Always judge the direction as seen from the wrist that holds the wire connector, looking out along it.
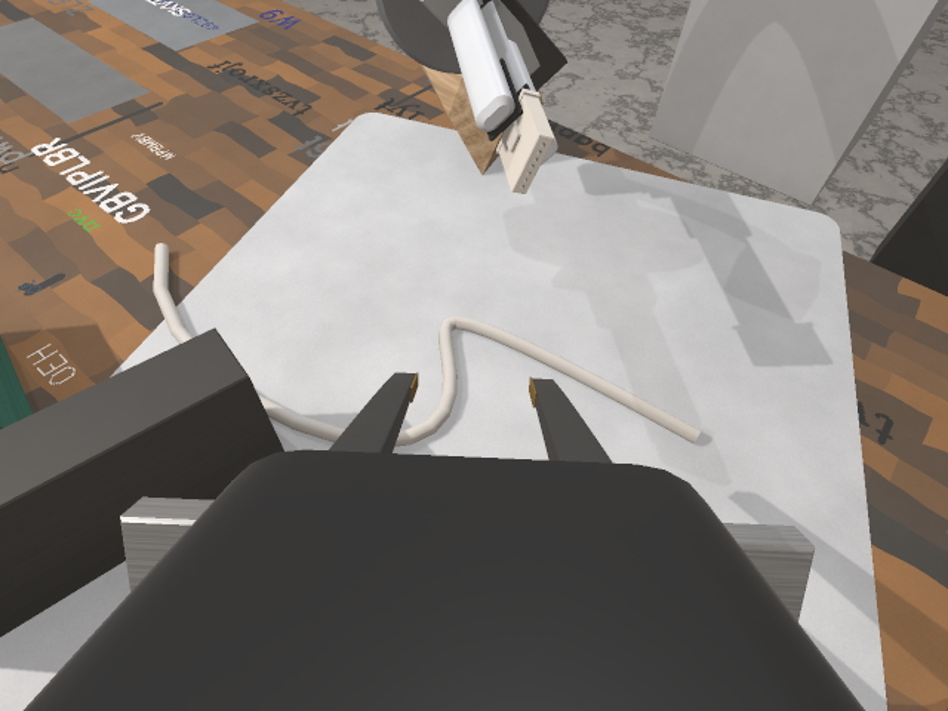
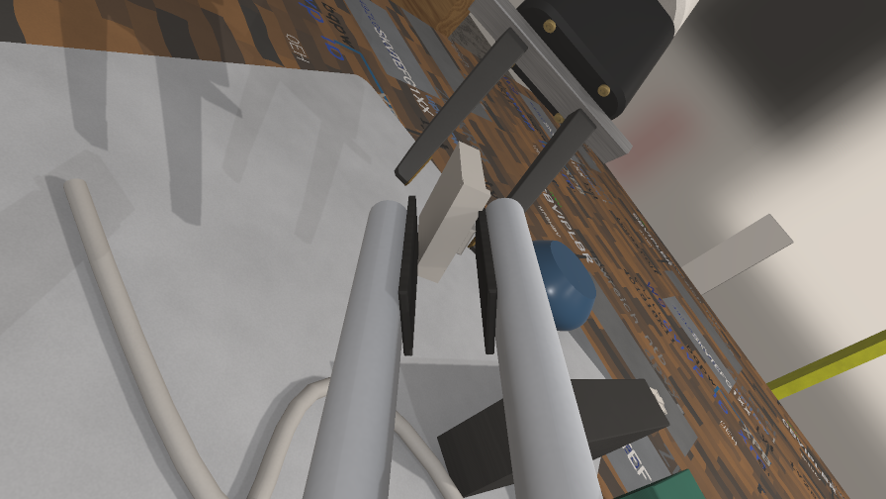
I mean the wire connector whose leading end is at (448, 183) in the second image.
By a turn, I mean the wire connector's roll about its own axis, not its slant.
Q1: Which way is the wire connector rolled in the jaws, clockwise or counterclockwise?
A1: clockwise
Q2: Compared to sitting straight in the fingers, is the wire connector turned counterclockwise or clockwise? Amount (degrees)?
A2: 27° clockwise
